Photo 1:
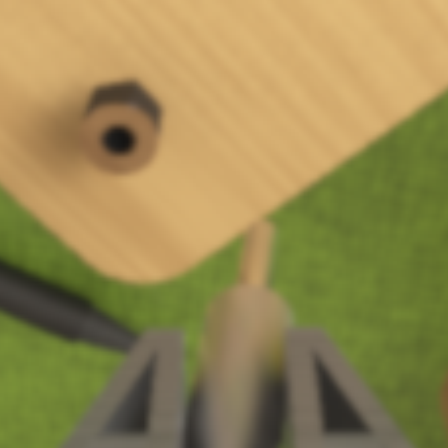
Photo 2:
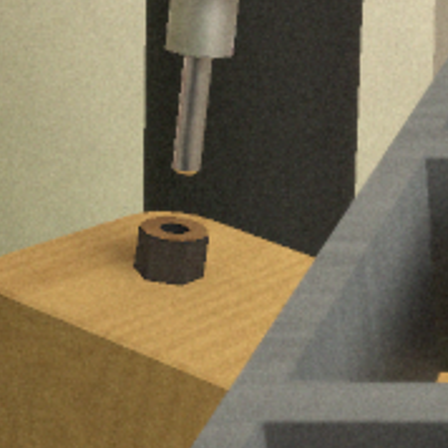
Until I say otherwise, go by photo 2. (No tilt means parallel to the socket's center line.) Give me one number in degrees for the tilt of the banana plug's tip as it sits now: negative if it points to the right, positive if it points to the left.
-2°
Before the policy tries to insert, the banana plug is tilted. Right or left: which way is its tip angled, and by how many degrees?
Right, 2 degrees
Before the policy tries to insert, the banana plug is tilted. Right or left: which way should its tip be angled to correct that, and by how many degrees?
Left, 2 degrees
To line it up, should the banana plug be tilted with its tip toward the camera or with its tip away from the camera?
Tilt it 6° with its tip away from the camera.
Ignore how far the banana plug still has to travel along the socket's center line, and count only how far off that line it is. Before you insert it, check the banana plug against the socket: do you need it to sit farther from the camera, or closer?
Farther
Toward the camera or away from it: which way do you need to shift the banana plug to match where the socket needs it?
Away
